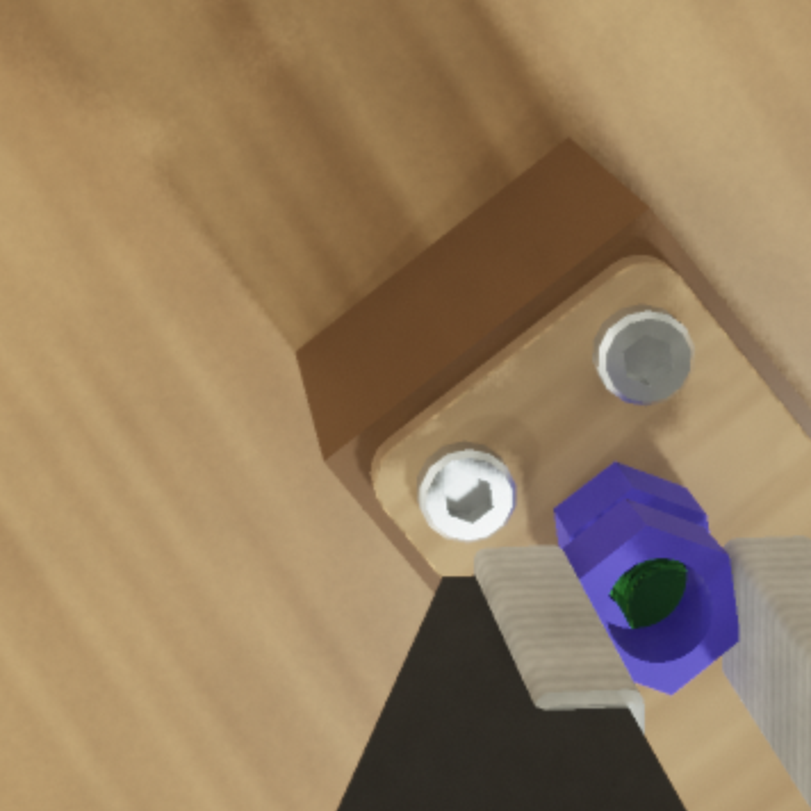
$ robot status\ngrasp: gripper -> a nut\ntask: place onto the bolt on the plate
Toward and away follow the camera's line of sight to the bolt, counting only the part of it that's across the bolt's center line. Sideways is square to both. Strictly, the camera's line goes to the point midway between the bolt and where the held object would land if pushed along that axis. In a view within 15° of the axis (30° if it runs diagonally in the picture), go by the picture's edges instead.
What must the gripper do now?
Swing the nut's back end 3° left, pivoting on its leading end. Shift the nut 1.0 mm right and 3.3 mm farther from the camera. Then guide it straight on.
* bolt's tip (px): [671, 609]
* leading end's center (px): [635, 578]
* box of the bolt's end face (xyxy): [627, 567, 715, 650]
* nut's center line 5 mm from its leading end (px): [659, 610]
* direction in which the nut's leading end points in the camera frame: [-0.03, -0.08, 1.00]
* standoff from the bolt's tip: 0.4 mm
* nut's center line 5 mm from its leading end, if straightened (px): [657, 613]
